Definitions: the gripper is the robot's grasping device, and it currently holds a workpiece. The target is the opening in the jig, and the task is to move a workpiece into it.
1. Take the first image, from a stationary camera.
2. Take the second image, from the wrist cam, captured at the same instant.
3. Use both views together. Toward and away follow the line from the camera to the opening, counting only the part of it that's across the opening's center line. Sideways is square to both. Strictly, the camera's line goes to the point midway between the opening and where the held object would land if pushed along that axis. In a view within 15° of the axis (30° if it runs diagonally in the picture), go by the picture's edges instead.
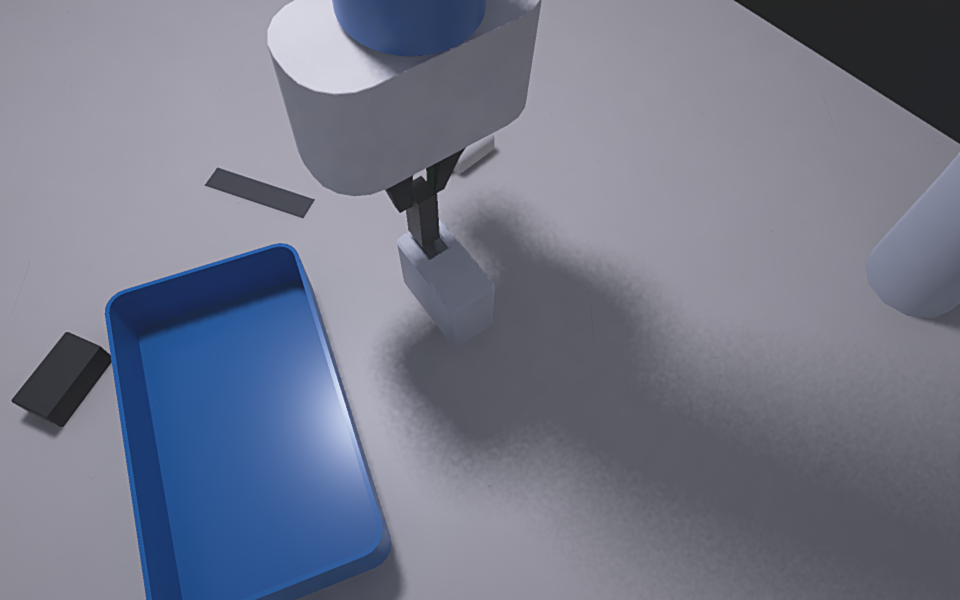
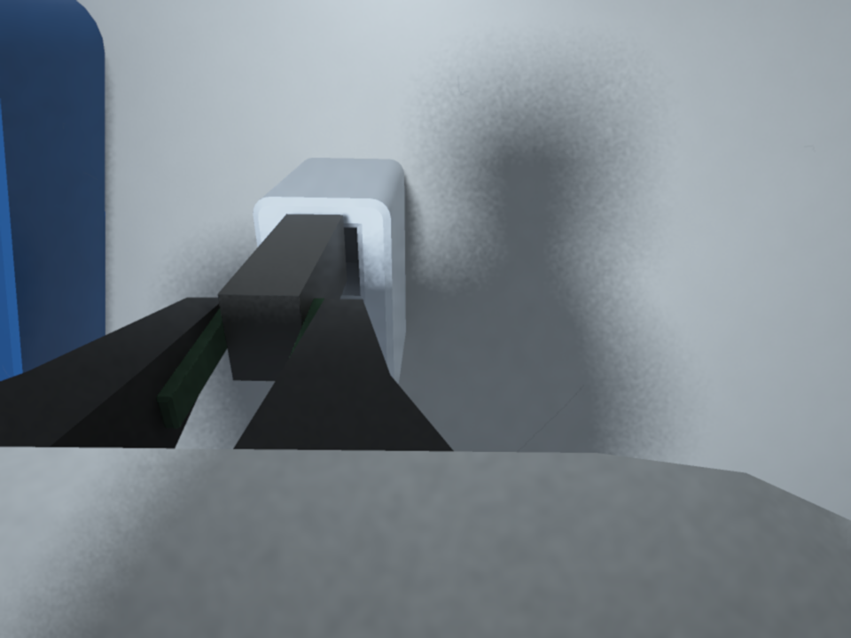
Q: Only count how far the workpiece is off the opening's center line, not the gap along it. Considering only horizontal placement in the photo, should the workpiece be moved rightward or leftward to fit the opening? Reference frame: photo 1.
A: It should be moved rightward.
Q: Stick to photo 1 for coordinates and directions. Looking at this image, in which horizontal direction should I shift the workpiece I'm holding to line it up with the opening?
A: To the right.
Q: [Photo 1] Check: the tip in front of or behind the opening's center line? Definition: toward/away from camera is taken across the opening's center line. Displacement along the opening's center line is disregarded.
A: behind
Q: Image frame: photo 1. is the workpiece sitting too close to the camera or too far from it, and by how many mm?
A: too far from the camera, 4.1 mm
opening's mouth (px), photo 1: (431, 242)
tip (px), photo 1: (424, 234)
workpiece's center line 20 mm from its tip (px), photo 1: (422, 214)
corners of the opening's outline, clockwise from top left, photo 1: (413, 238), (432, 227), (449, 246), (429, 258)
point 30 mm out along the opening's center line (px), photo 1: (428, 213)
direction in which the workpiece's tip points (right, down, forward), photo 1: [-0.02, 0.48, 0.88]
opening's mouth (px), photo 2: (328, 264)
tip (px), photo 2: (317, 247)
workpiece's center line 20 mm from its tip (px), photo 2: (297, 282)
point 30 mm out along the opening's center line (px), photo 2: (298, 320)
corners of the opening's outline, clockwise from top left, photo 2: (294, 227), (356, 229), (359, 298), (301, 296)
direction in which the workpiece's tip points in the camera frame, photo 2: [0.01, -0.46, 0.89]
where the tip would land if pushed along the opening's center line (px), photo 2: (321, 242)
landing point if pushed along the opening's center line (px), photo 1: (424, 237)
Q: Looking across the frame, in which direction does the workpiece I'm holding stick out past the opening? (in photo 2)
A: To the left.
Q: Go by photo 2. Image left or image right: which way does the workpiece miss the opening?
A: Image left
